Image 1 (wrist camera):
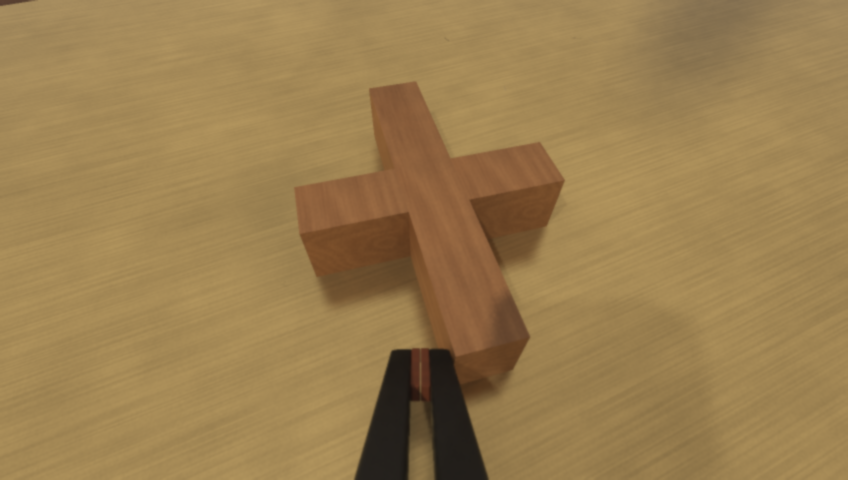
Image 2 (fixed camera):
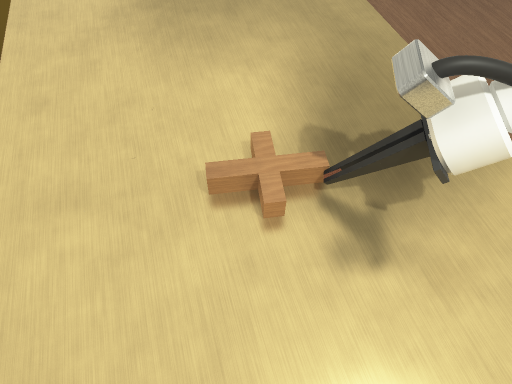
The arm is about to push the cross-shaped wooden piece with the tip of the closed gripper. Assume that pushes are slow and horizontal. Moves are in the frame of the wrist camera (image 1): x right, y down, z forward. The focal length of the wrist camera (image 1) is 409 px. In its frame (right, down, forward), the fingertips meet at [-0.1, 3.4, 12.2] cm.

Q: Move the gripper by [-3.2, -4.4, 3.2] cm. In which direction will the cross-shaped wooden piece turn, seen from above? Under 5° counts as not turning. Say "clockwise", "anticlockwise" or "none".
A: clockwise

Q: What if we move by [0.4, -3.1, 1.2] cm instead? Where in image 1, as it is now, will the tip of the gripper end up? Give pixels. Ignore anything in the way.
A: [431, 250]

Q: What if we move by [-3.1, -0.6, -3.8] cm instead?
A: [265, 377]

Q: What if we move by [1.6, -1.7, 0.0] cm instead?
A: [472, 298]

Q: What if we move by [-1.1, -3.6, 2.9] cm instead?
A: [391, 235]

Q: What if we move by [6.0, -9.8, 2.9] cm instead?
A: [584, 67]
